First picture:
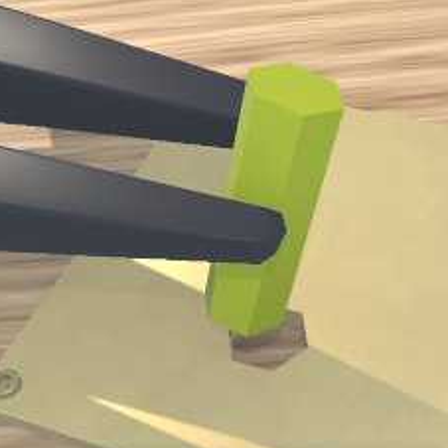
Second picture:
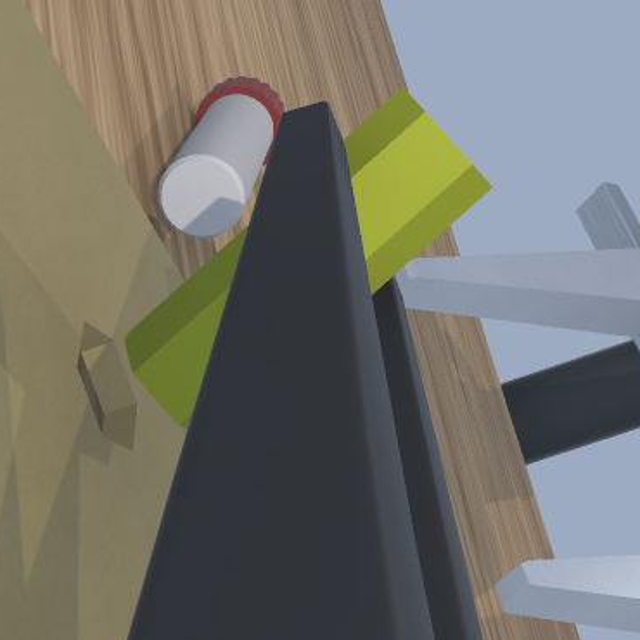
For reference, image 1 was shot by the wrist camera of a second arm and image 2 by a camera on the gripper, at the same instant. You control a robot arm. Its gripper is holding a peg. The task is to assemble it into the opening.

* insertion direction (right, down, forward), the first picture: [0.09, 0.56, 0.82]
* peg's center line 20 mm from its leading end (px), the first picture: (263, 223)
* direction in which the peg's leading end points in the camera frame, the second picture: [-0.74, 0.67, 0.04]
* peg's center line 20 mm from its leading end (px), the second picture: (288, 278)
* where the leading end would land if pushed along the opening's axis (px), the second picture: (107, 408)
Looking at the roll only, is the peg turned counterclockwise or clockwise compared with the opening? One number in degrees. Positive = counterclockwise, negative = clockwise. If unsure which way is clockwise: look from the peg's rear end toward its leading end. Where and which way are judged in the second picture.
0
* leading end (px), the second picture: (167, 387)
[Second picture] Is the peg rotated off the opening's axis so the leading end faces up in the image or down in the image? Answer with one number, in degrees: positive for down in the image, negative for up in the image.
22
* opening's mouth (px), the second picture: (108, 385)
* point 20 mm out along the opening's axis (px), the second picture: (255, 333)
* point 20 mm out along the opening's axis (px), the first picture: (251, 268)
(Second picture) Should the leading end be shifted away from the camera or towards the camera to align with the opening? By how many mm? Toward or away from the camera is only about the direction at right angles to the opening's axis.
2.7 mm away
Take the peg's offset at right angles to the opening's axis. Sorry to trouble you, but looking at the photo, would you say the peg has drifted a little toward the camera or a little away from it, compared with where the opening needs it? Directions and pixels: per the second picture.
toward
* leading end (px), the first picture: (243, 307)
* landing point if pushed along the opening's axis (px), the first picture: (250, 332)
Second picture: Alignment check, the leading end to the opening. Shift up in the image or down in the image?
up
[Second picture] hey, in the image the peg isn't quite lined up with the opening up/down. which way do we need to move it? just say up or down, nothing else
up
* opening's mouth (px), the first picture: (267, 336)
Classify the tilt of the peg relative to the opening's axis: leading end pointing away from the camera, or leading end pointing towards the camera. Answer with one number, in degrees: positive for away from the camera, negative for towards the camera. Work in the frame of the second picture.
-1
